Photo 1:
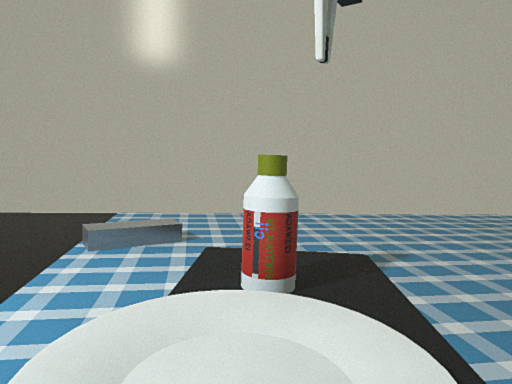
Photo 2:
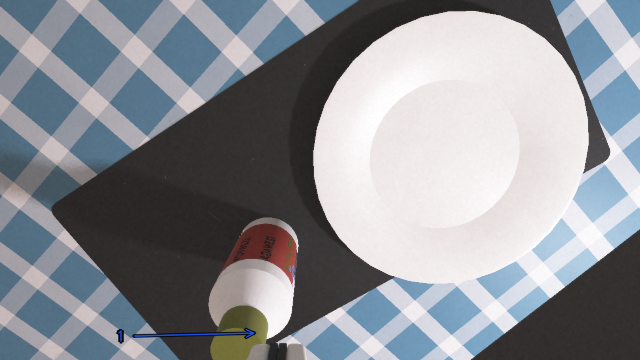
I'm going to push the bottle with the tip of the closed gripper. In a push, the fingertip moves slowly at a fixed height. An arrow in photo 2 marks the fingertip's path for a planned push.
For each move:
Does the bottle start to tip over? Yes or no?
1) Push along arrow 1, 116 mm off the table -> Yes
